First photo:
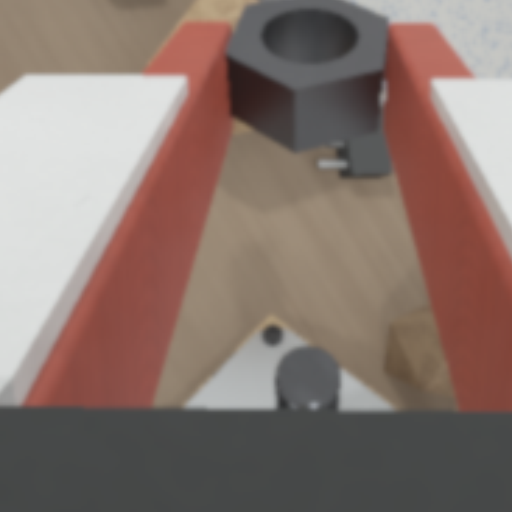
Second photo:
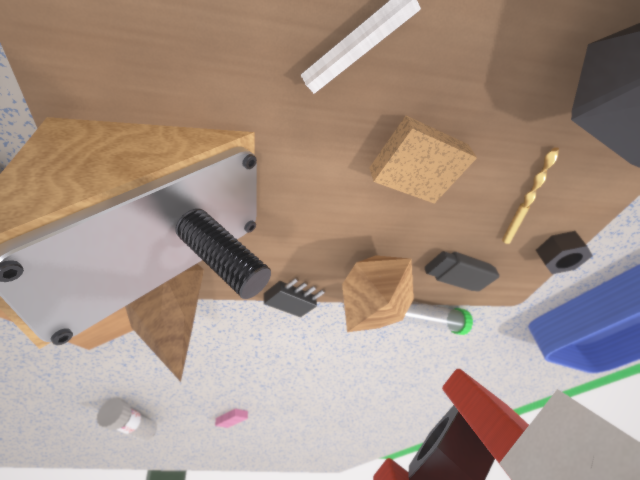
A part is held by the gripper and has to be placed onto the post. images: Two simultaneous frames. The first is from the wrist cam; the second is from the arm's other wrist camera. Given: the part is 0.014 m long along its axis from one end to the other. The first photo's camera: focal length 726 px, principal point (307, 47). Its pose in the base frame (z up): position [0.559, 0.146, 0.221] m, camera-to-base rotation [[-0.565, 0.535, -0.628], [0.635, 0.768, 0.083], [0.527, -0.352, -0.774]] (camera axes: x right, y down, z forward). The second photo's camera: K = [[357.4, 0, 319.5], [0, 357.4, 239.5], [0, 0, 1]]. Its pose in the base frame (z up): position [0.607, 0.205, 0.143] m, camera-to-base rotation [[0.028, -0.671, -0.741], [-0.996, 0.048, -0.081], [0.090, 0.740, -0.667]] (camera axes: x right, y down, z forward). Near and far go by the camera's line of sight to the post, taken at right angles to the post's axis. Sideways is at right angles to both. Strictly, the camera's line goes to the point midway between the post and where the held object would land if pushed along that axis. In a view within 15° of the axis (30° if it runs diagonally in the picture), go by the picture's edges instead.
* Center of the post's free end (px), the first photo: (307, 374)
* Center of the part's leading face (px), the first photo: (309, 97)
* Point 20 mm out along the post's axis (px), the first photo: (308, 323)
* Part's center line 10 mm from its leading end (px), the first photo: (309, 52)
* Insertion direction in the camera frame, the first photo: [-0.01, 0.81, 0.58]
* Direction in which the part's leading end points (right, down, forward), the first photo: [-0.01, 0.81, 0.58]
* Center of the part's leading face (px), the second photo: (433, 438)
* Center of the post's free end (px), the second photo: (256, 283)
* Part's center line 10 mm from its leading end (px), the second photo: (461, 463)
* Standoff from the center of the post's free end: 78.5 mm
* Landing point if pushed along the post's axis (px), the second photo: (265, 284)
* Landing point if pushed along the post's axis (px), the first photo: (306, 349)

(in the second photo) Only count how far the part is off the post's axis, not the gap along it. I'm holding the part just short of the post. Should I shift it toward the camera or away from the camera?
I should shift it toward the camera.

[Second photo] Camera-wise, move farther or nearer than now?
Nearer

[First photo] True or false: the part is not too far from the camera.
False

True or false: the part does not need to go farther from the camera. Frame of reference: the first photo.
True

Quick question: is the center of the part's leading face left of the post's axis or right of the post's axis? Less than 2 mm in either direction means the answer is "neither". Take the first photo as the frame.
neither
